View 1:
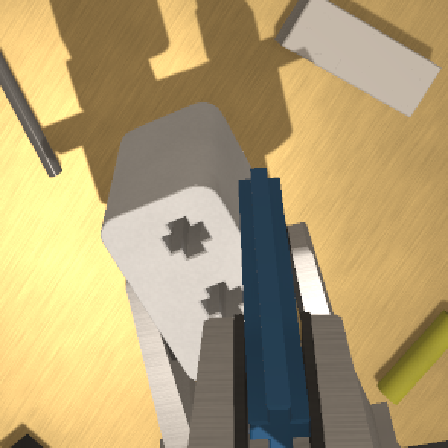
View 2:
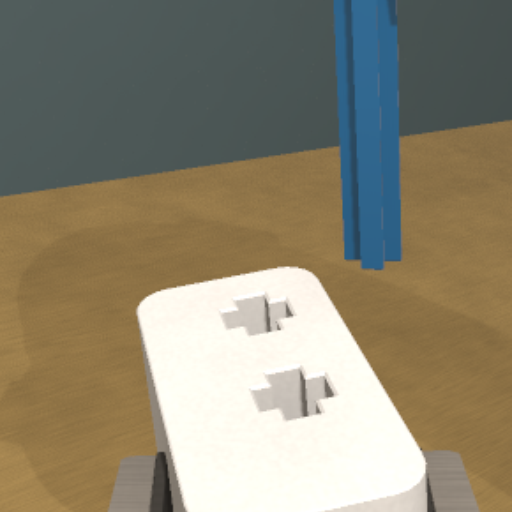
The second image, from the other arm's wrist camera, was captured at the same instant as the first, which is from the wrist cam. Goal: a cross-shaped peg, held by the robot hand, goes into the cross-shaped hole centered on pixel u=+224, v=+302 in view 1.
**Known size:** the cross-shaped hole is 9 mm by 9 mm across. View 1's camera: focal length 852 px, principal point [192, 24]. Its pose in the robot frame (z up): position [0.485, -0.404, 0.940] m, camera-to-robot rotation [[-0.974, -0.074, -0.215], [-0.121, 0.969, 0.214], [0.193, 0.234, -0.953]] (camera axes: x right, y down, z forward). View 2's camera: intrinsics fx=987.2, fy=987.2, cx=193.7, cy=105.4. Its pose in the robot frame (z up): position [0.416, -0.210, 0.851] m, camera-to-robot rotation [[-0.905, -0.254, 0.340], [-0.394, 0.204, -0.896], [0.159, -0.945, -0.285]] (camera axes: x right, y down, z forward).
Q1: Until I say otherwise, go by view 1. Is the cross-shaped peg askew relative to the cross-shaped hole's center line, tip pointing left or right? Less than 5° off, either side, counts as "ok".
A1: ok

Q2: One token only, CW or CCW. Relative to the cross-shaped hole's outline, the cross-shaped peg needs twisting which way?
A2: CCW

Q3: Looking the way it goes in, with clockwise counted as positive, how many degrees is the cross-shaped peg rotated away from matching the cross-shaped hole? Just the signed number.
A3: +22

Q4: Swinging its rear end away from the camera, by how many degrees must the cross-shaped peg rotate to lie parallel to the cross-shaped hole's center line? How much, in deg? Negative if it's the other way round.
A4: 0

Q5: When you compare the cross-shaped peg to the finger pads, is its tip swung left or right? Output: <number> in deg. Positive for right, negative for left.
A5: -1

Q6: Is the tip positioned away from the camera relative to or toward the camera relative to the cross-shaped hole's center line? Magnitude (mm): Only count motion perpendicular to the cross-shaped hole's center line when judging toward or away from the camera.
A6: 29 mm toward

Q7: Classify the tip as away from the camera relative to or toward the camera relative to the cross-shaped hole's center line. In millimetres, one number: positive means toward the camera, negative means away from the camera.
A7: 29

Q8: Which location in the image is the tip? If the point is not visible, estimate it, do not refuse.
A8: [259, 184]

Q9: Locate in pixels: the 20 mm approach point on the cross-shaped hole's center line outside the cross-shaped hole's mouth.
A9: [223, 377]

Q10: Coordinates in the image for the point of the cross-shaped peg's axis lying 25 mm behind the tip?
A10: [266, 269]

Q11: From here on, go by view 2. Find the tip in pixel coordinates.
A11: [373, 256]

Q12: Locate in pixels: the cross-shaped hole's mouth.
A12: [293, 391]

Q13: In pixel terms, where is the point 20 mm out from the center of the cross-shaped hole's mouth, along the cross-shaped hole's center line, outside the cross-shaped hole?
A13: [280, 242]

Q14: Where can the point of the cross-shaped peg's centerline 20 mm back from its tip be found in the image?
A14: [369, 126]

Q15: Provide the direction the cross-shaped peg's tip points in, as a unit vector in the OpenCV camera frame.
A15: [0.09, 0.93, 0.36]

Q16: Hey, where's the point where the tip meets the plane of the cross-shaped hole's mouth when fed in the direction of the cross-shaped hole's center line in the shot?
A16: [373, 264]

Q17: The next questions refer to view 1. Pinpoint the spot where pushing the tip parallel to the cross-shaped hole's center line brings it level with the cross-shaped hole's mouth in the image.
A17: [259, 180]

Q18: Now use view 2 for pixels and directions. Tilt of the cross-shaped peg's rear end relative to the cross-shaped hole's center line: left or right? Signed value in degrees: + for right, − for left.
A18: 1

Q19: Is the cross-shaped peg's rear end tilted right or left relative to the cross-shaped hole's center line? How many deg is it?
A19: 1° right
